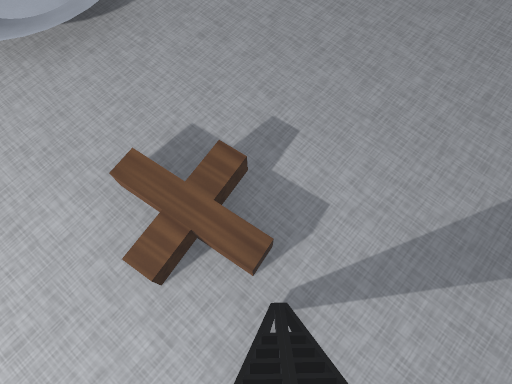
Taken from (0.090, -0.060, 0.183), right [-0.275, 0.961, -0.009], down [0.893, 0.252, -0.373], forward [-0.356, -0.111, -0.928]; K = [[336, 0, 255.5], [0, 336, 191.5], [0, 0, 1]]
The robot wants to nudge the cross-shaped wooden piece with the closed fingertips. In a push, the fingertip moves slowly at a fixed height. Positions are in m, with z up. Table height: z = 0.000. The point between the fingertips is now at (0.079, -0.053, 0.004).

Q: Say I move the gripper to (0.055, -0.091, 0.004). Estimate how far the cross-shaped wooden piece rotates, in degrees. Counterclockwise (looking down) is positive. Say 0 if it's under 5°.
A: 0

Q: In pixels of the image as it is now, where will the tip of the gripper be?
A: (221, 243)

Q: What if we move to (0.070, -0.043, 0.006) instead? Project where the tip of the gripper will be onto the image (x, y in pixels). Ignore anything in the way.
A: (301, 295)

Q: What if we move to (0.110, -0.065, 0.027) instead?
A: (233, 374)

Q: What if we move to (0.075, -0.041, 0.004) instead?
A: (304, 306)
